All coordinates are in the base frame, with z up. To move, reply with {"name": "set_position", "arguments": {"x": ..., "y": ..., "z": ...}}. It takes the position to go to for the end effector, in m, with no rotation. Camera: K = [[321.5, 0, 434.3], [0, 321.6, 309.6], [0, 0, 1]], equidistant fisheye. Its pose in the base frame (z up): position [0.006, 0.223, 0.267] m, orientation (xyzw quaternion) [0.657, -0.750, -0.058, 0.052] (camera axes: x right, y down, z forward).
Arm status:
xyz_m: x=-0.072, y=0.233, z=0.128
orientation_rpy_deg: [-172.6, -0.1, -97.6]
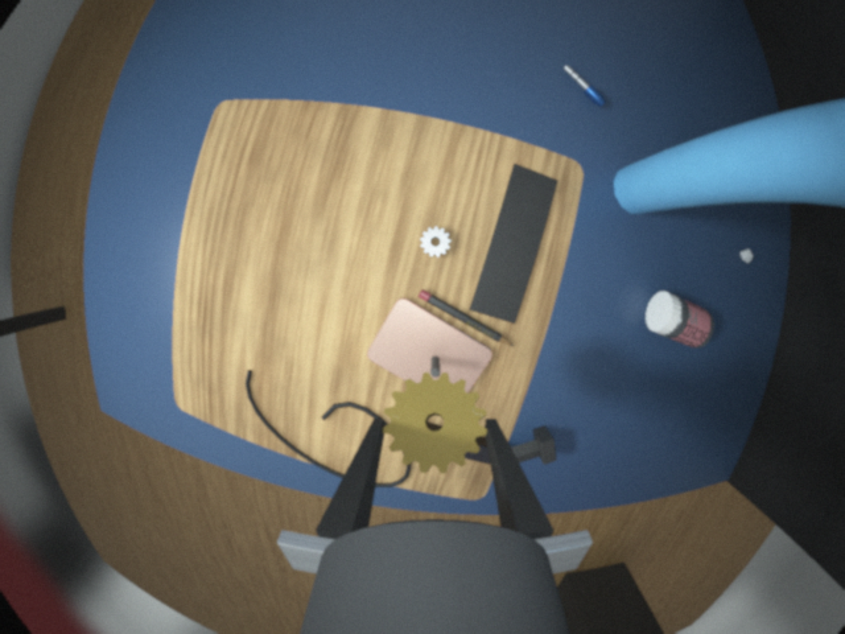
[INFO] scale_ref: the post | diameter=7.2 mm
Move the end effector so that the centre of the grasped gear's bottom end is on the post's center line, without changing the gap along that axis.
{"name": "set_position", "arguments": {"x": -0.072, "y": 0.233, "z": 0.128}}
